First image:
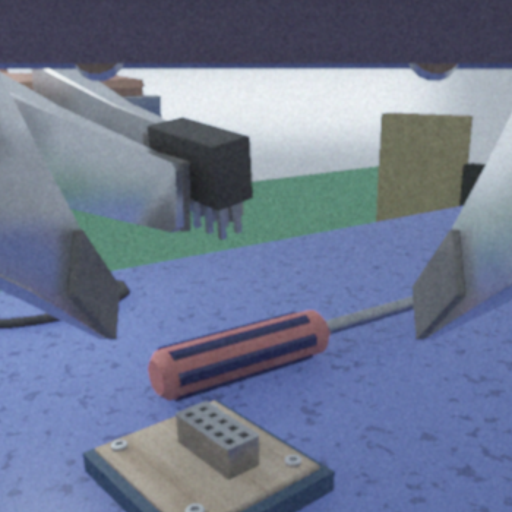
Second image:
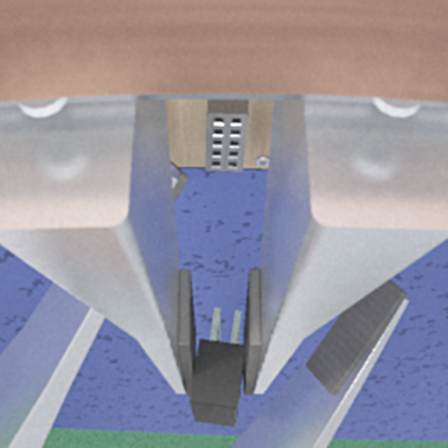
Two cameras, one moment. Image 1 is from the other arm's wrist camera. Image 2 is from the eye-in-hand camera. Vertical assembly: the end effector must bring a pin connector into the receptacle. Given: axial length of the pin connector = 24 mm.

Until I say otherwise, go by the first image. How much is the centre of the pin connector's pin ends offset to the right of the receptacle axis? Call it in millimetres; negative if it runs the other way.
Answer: 0
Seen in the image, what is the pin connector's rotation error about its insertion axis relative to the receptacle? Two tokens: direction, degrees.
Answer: anticlockwise 2
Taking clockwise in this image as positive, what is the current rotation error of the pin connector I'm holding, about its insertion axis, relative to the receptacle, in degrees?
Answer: -2°
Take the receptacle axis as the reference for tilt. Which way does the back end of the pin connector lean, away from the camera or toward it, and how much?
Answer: Toward the camera, 12 degrees.
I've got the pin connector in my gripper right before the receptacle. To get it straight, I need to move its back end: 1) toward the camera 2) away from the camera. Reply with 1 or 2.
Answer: 2
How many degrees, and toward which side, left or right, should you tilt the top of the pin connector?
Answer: 2 degrees, right
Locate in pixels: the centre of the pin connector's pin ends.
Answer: (205, 223)
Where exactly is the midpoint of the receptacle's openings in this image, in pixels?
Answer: (215, 423)
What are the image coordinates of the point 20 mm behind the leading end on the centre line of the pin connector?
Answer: (198, 148)
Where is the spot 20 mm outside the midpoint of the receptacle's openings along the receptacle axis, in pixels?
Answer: (212, 362)
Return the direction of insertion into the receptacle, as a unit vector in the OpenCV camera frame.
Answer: [0.02, 0.94, 0.35]
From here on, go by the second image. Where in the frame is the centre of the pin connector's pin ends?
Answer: (228, 323)
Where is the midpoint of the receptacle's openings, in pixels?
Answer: (226, 143)
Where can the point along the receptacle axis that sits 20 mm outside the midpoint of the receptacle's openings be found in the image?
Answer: (226, 197)
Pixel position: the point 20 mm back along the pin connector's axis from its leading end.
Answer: (216, 398)
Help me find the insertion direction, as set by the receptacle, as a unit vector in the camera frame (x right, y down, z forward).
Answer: [0.00, -0.92, 0.38]
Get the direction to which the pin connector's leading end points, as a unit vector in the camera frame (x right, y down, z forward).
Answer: [0.15, -0.96, 0.25]
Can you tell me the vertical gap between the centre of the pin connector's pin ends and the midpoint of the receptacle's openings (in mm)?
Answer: 60 mm
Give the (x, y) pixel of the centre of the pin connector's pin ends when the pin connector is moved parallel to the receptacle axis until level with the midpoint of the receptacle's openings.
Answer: (226, 143)
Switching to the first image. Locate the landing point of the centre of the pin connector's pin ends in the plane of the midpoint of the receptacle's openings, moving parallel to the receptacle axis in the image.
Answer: (216, 423)
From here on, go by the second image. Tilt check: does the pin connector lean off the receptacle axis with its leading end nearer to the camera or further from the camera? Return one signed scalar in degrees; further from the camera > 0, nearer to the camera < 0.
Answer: -8
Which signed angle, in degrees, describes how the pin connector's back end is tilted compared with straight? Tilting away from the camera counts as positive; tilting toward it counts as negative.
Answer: +8°
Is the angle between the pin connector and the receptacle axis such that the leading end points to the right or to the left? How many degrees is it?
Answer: Right, 9 degrees
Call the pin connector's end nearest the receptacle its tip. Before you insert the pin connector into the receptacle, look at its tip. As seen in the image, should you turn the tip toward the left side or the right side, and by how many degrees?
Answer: The left side, 9 degrees
